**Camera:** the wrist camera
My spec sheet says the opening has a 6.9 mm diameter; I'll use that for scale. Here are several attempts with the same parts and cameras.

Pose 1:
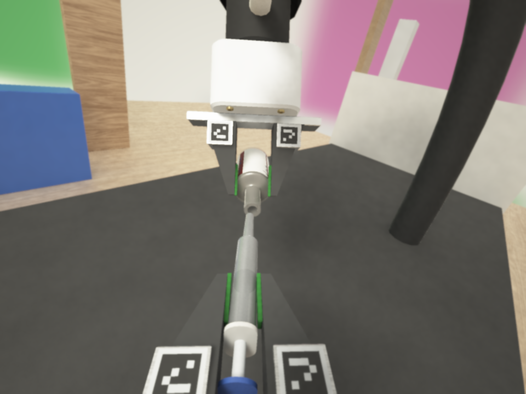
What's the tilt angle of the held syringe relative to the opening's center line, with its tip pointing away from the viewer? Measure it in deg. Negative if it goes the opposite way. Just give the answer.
1.2
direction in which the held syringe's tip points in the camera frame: [0.00, -0.53, 0.85]

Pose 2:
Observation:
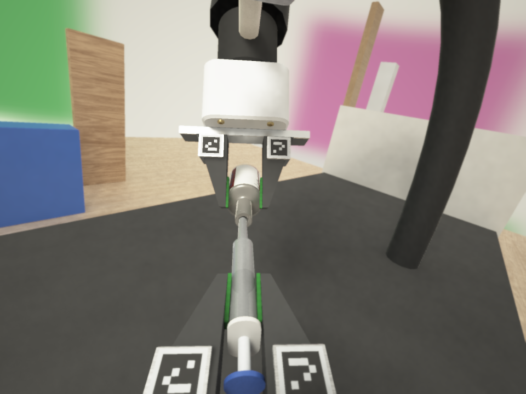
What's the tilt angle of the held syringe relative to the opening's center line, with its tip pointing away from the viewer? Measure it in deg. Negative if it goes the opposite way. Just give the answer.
-2.2
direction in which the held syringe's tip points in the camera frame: [-0.08, -0.47, 0.88]

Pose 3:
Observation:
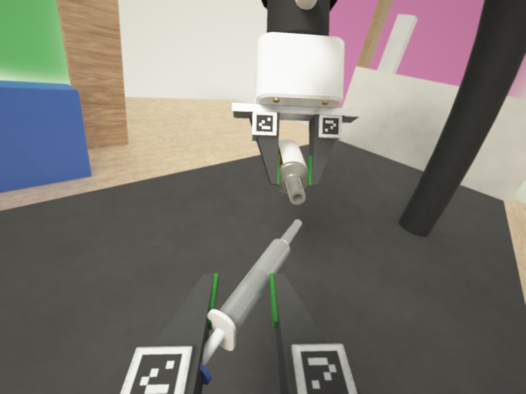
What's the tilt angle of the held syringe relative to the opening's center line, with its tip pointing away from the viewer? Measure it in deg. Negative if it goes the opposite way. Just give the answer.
12.4
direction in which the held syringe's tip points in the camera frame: [0.48, -0.45, 0.75]

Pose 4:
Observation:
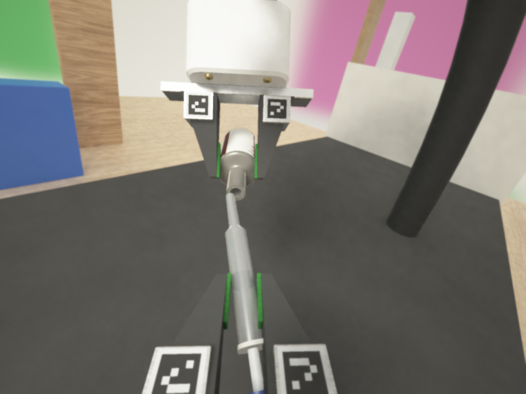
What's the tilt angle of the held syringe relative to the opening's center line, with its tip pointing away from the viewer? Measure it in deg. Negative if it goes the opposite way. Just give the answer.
-17.0
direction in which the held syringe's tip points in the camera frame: [-0.19, -0.78, 0.59]

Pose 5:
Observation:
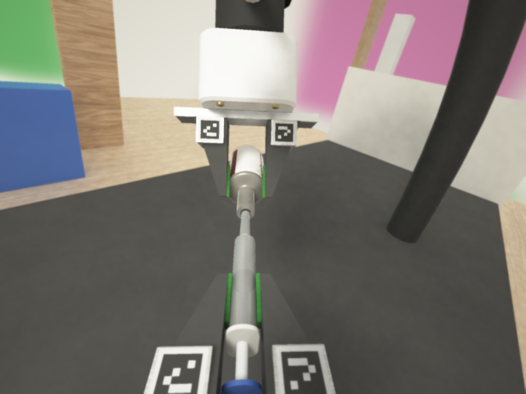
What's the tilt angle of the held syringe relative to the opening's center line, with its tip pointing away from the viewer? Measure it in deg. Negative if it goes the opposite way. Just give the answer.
0.0
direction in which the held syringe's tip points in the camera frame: [-0.04, -0.56, 0.83]

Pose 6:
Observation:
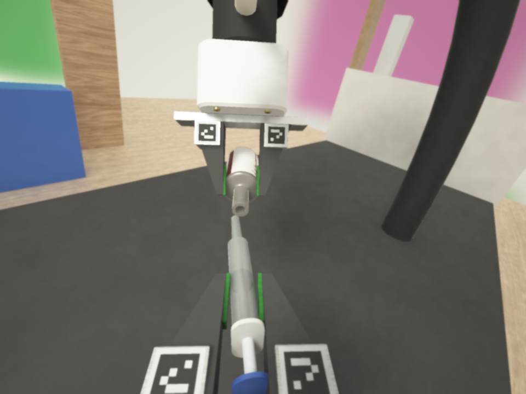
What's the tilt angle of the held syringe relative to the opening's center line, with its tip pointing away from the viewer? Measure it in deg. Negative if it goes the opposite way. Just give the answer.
4.5
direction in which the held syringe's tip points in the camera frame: [-0.15, -0.50, 0.85]

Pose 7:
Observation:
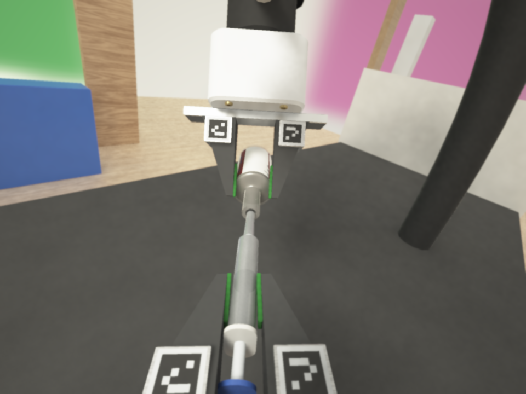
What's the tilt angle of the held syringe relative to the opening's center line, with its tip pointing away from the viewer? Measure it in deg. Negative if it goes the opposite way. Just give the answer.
0.0
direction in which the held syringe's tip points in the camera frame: [0.01, -0.56, 0.83]

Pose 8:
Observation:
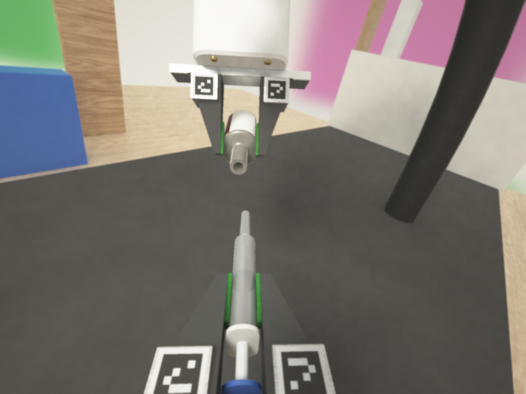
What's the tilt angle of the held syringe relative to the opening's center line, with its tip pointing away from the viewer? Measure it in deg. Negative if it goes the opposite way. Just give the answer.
2.1
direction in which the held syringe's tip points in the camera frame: [-0.04, -0.56, 0.83]
